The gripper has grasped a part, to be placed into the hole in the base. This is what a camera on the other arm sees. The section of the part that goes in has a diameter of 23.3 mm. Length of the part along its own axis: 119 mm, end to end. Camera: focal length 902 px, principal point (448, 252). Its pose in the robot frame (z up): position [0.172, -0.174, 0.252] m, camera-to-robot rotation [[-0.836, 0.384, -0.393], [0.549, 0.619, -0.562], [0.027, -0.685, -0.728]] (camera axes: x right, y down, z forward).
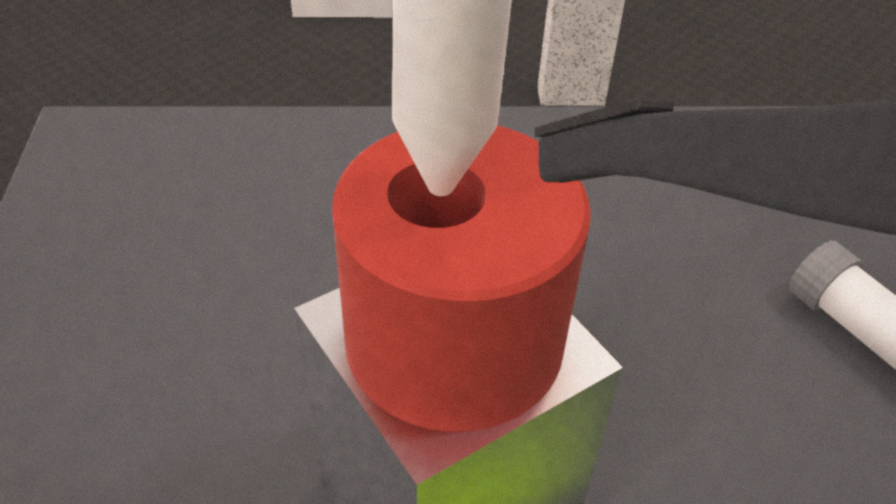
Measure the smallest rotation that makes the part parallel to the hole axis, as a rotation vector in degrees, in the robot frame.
[0, 2, 0]
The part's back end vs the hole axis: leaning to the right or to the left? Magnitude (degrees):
Right, 1°
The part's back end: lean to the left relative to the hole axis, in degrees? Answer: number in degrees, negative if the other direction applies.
-1
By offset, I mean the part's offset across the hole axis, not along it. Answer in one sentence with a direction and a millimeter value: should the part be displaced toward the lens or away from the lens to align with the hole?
It should be displaced 3.9 mm away from the lens.
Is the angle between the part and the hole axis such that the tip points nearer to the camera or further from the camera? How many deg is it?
Nearer, 1°
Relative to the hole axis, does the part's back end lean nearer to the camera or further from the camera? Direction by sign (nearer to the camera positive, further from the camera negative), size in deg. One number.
-1
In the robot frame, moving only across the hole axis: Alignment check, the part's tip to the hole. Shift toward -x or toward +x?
-x
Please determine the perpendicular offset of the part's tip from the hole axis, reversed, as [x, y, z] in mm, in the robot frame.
[-1.4, -3.7, 0.0]
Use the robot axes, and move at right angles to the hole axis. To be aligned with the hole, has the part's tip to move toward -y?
Yes
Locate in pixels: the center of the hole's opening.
(436, 193)
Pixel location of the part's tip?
(440, 187)
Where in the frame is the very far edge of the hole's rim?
(437, 160)
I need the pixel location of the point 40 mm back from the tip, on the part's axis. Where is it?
(449, 40)
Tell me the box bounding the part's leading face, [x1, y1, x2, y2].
[428, 179, 453, 196]
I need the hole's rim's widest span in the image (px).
99 px
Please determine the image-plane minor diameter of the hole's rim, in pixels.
67 px
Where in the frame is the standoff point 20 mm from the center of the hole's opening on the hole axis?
(438, 128)
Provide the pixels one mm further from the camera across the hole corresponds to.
2.8
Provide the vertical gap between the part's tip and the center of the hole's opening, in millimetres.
5.3 mm
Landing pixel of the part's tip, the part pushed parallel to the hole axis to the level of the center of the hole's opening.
(440, 204)
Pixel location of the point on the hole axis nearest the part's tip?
(437, 176)
